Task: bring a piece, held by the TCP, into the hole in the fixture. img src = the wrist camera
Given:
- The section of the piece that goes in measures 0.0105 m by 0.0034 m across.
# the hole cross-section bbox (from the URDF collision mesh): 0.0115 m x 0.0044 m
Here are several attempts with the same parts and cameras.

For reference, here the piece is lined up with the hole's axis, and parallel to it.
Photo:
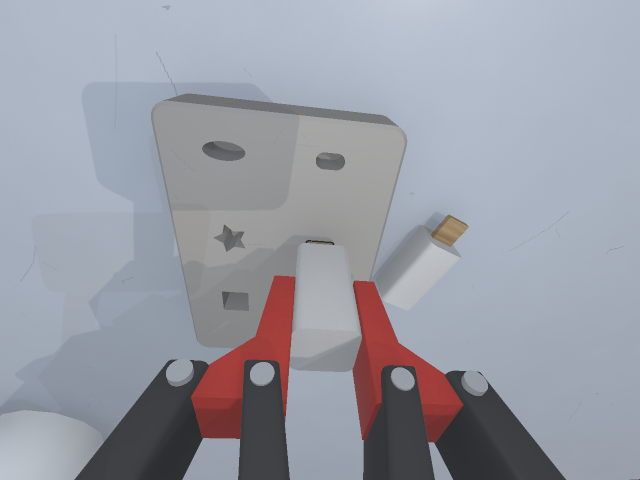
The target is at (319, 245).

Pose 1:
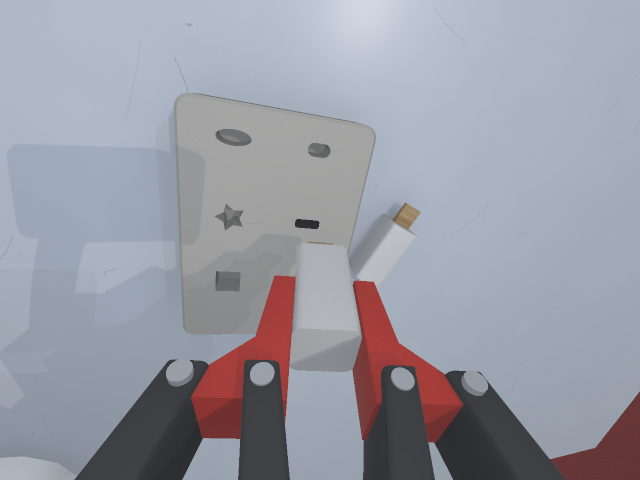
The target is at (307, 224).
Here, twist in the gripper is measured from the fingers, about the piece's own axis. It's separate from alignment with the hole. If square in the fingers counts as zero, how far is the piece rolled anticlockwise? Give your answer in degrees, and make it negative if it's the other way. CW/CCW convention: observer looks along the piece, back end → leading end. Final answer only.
0
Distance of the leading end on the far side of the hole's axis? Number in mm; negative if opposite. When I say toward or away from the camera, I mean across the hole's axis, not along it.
-0.4

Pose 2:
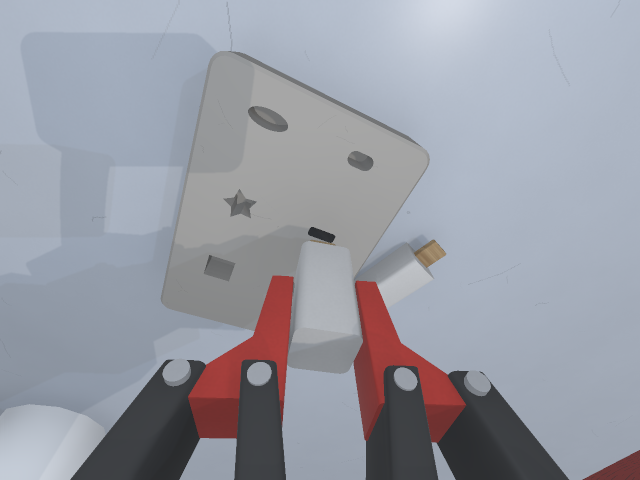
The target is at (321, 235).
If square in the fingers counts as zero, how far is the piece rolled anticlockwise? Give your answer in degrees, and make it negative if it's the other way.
-6
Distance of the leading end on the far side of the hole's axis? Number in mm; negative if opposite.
0.1

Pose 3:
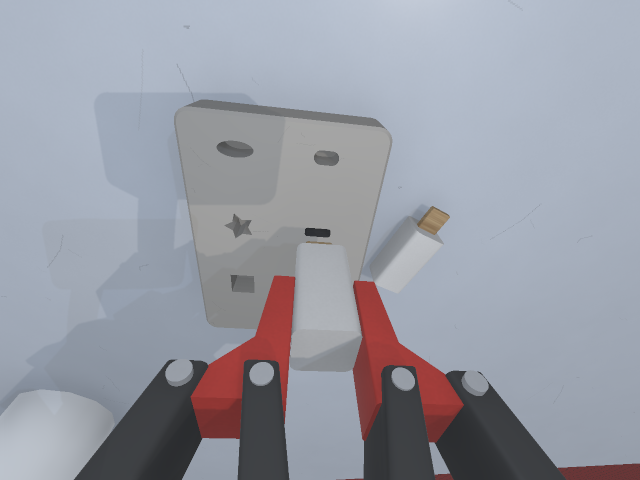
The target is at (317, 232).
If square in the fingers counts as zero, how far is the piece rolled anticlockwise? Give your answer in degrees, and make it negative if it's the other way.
0
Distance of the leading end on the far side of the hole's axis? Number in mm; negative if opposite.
-3.9

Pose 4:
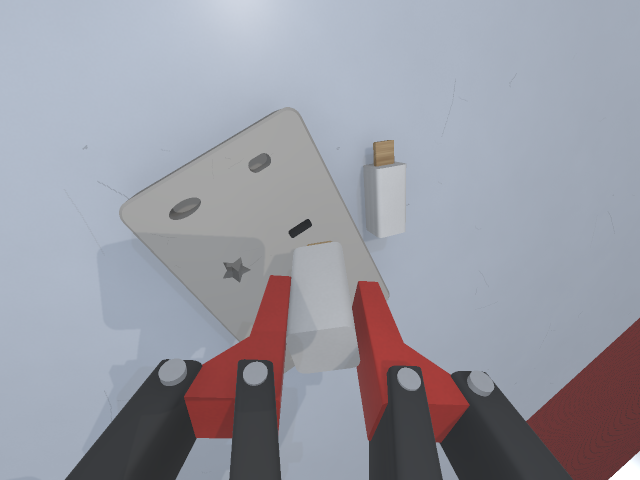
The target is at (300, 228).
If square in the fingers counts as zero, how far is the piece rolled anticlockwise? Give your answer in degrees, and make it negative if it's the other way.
16
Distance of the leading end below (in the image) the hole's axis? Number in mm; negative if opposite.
0.6

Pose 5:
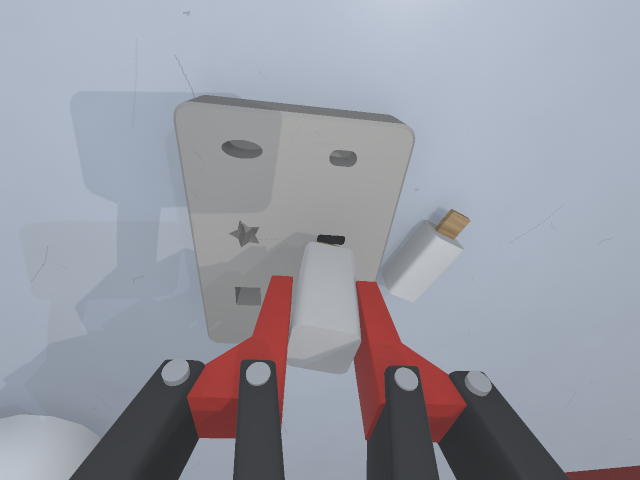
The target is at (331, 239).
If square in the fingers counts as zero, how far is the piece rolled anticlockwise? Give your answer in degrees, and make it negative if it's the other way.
-6
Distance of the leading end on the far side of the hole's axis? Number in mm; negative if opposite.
-0.5

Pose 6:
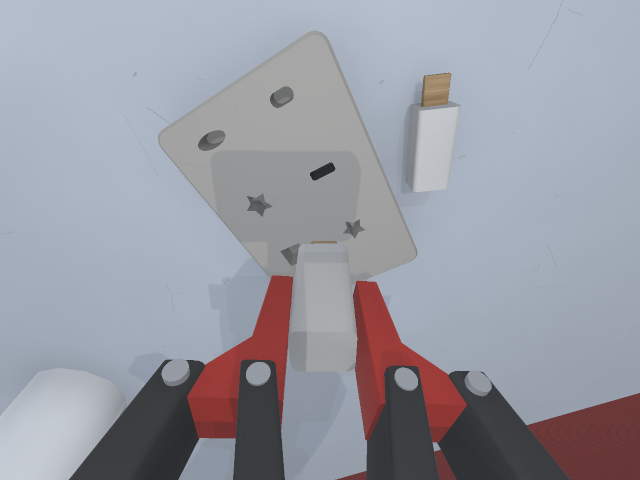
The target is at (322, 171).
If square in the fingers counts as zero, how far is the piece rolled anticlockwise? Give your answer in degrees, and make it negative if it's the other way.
8
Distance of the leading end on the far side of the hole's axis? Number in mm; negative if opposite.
18.6

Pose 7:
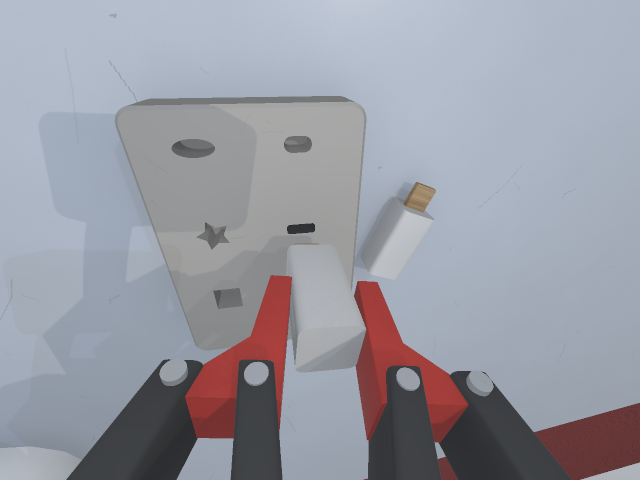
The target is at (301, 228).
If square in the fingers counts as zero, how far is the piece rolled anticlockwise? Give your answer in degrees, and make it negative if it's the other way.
0
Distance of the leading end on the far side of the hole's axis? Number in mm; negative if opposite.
3.8
